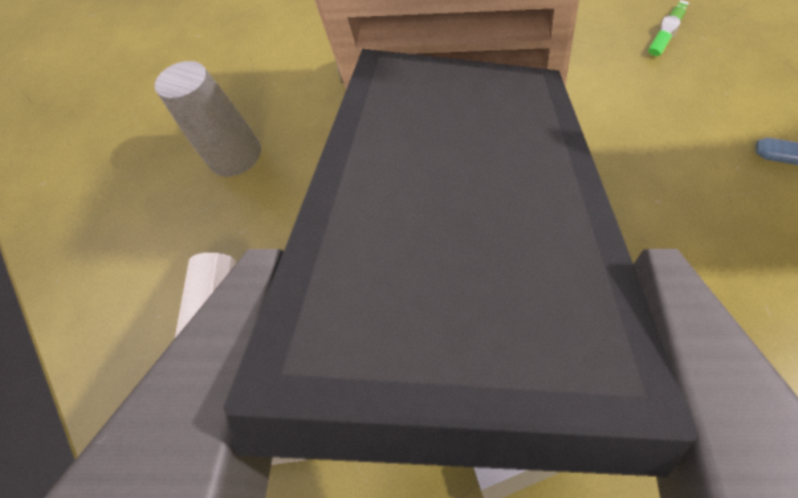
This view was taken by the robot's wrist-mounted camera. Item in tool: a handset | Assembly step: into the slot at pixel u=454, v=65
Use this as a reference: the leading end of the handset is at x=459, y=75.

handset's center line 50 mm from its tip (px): x=460, y=177
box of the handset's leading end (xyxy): [364, 49, 556, 99]
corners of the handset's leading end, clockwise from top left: x=364, y=49, x=556, y=71, x=549, y=99, x=364, y=79
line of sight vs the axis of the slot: 45 degrees
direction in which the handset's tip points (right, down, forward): [-0.01, -0.56, 0.83]
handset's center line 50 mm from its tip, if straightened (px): x=459, y=228
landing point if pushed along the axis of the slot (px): x=459, y=53

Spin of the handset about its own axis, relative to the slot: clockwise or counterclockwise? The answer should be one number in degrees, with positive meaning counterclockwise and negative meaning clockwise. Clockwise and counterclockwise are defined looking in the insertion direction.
-10

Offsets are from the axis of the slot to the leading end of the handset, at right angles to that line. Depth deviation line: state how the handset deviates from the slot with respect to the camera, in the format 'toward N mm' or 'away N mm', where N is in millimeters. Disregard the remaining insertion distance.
toward 5 mm

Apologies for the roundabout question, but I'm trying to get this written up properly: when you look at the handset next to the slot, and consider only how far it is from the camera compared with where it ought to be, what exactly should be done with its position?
Move it farther from the camera

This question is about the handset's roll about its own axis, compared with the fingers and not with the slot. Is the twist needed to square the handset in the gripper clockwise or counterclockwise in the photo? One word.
counterclockwise

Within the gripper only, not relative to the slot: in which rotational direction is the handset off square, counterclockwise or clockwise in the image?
Clockwise

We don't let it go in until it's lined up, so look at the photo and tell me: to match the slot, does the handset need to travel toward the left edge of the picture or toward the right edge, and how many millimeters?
Toward the left edge, 2 mm

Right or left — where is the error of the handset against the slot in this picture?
Right

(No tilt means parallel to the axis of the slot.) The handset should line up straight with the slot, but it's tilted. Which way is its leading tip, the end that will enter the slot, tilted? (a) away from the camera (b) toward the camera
a

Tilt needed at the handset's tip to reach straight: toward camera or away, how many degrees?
Toward, 21°
